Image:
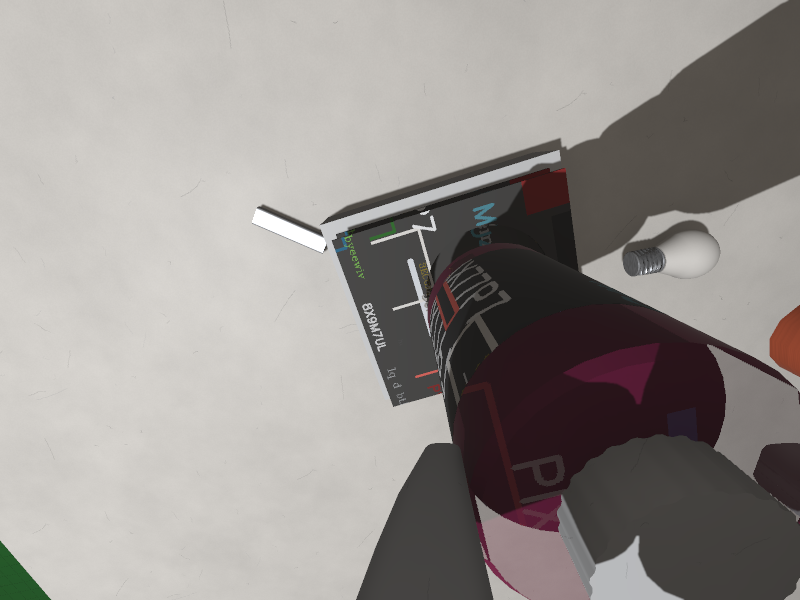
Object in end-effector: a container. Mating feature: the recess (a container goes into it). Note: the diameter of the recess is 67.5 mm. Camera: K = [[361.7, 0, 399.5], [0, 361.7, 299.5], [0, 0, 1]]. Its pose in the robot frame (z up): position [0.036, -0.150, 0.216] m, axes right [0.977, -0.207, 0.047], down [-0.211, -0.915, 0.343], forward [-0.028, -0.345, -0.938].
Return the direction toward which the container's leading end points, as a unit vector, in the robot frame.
[0.04, -0.05, -1.00]
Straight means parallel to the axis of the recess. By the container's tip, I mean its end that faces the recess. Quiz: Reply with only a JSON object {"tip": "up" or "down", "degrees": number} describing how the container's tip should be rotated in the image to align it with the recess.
{"tip": "up", "degrees": 2}
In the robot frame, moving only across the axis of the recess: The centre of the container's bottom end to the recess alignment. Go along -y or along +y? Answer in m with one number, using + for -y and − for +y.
-0.001
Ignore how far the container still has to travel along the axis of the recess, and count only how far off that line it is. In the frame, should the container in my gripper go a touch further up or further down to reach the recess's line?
up
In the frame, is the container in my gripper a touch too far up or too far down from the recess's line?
down
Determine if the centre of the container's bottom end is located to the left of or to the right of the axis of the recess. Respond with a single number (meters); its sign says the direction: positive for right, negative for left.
-0.004
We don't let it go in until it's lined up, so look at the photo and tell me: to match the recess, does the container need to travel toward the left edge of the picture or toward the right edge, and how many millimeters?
Toward the right edge, 4 mm
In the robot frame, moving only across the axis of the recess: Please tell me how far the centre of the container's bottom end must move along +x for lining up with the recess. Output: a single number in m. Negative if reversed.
0.004
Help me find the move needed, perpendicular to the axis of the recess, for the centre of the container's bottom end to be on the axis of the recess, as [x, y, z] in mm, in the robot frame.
[4.3, 1.4, 0.0]
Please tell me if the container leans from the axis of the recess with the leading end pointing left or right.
Right
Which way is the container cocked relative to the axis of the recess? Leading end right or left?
Right
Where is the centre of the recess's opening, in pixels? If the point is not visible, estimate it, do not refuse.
(488, 288)
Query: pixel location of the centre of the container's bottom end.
(495, 310)
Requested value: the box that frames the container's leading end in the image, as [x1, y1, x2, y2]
[431, 247, 560, 367]
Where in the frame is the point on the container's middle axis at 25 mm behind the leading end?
(511, 331)
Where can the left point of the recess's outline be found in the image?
(426, 289)
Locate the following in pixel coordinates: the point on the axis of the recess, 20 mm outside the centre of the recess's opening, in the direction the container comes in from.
(500, 301)
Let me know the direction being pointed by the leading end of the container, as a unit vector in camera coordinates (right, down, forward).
[0.00, -0.30, 0.95]
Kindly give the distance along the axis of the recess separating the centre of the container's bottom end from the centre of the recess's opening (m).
0.026
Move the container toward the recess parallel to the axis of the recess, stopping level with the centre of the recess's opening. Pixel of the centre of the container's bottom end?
(481, 292)
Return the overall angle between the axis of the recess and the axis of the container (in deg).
4
